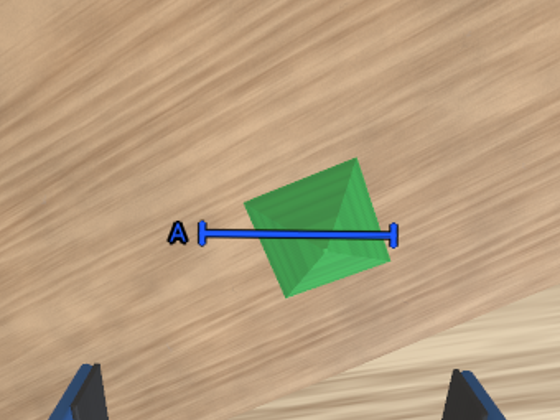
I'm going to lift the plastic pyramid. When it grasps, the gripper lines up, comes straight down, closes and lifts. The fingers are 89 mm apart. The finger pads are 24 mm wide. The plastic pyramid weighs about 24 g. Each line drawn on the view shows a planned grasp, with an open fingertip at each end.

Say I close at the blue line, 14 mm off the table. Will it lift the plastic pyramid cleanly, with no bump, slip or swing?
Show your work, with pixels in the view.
Open fingertips: (202, 233) and (393, 235)
Way in: clear.
The fingers overlap it by 9 mm from their tips.
They meet a corner or a slope.
That's too steep for friction to hold.
Answer: No
